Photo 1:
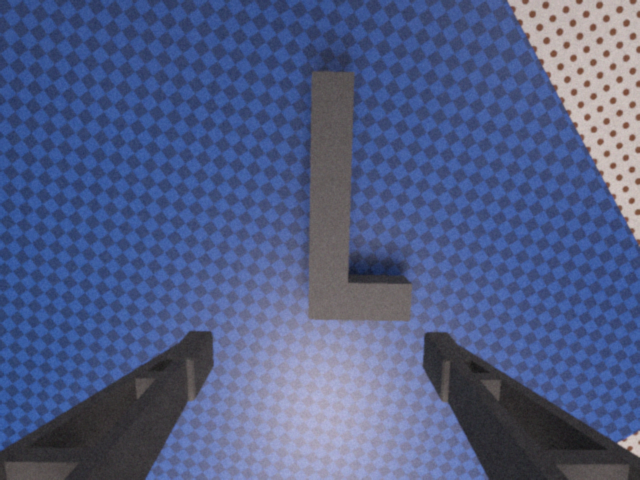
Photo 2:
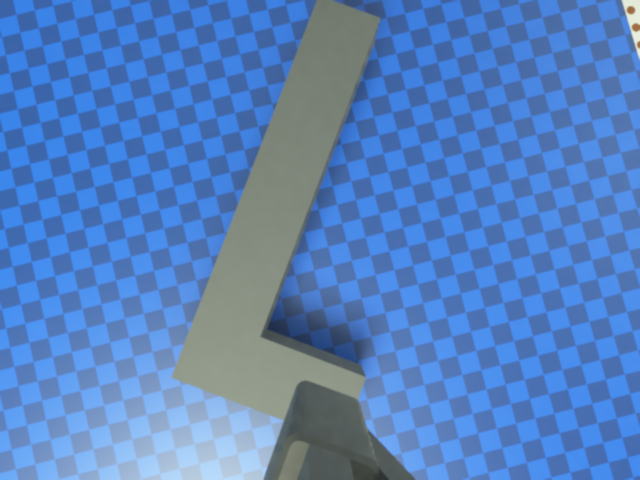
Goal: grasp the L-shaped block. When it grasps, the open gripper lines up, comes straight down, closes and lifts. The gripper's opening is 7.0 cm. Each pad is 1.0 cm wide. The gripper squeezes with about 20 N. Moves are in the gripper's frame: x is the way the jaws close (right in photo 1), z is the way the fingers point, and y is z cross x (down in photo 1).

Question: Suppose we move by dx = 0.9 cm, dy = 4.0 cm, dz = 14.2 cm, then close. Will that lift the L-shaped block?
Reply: No

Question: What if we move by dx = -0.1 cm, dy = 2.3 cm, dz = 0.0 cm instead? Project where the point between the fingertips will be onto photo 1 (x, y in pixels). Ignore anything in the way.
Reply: (315, 413)

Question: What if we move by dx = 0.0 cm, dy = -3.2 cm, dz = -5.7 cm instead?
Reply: (318, 325)

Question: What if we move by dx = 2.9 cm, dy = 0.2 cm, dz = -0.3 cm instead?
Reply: (407, 360)

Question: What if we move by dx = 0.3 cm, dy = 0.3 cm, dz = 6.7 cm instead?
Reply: (323, 295)

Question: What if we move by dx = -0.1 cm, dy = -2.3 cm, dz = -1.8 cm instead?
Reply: (315, 300)

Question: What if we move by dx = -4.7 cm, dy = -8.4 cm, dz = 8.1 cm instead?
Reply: (228, 125)

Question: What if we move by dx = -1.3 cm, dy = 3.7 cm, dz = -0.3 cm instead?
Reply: (279, 456)

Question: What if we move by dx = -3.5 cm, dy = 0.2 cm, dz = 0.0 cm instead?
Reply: (215, 354)
